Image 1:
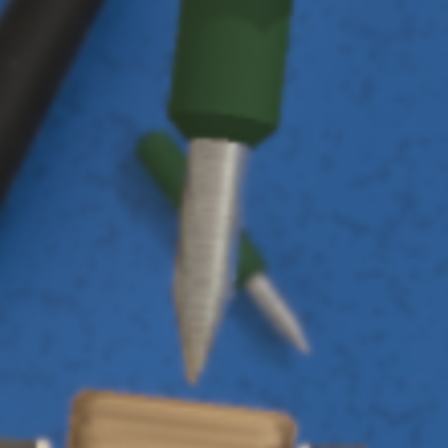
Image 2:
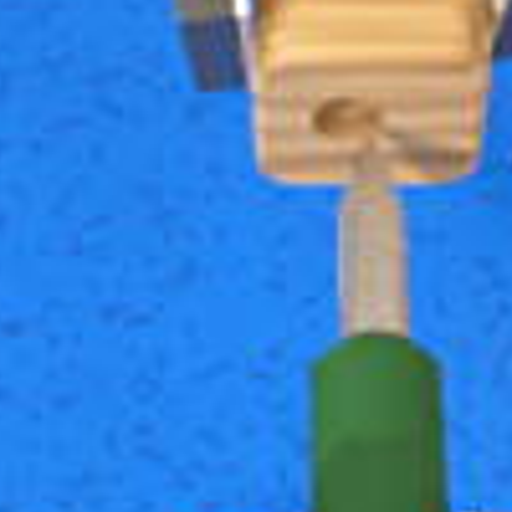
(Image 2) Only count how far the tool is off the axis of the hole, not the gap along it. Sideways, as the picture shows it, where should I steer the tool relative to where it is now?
Further left
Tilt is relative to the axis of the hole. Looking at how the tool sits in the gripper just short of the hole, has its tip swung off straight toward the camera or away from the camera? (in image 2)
Its tip has swung 4° away from the camera.
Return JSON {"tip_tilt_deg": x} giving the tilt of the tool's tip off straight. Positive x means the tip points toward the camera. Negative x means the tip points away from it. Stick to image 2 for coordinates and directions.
{"tip_tilt_deg": -4}
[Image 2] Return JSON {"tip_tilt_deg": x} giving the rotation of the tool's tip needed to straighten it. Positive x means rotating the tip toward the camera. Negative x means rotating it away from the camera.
{"tip_tilt_deg": 4}
